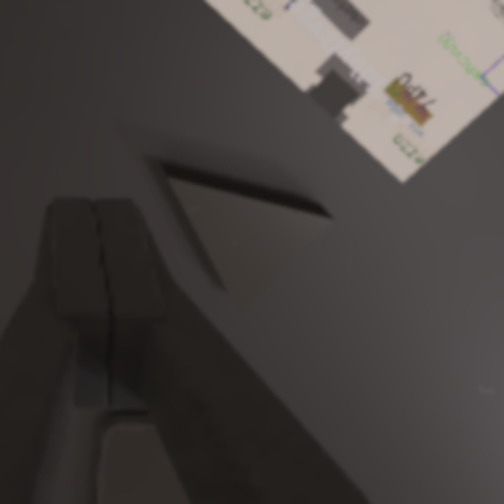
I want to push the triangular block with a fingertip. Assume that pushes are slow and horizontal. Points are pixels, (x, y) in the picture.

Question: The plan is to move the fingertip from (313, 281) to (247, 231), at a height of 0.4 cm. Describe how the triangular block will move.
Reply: It slides along with almost no turn.
